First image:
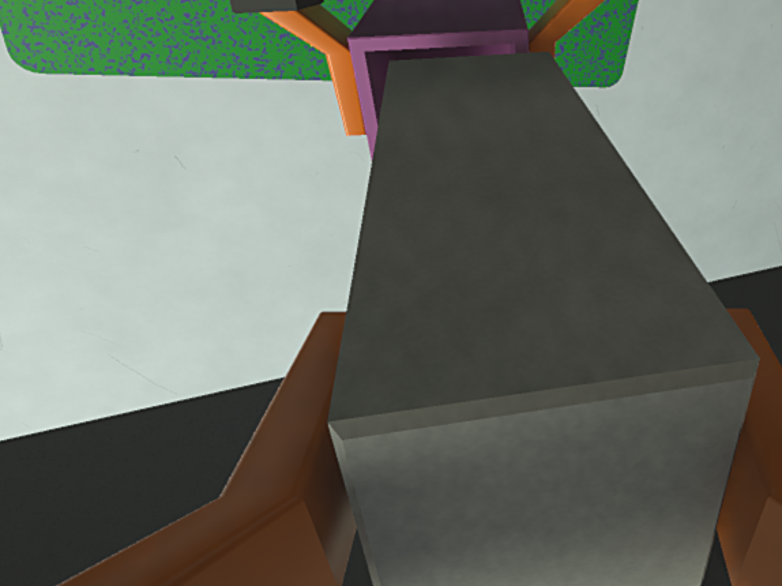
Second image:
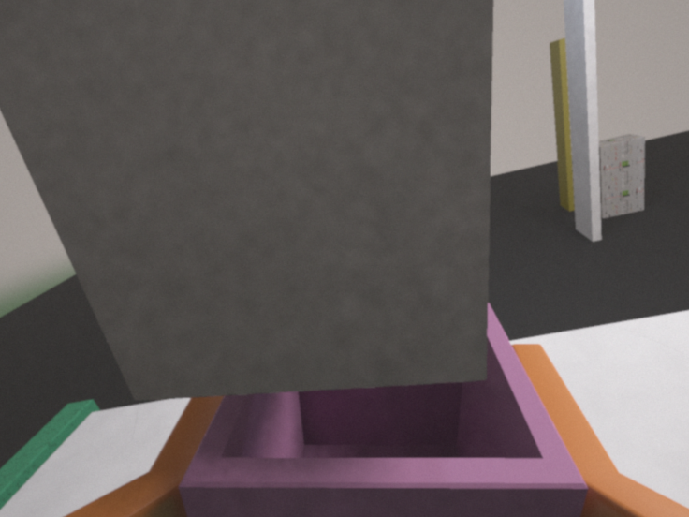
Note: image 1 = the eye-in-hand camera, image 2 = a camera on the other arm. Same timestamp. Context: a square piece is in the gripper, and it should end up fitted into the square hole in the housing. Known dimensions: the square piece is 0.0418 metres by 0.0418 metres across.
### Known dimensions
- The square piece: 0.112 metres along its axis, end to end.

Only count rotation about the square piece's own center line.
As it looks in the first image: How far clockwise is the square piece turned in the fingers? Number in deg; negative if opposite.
0

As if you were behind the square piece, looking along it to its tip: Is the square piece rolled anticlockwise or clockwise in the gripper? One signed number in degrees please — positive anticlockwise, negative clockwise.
0

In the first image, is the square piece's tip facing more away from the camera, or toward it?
Away
